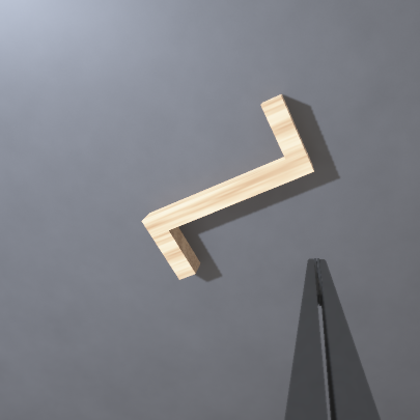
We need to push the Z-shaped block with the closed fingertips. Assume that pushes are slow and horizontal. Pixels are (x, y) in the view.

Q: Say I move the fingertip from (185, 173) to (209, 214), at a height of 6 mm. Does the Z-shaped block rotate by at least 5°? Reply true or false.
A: true
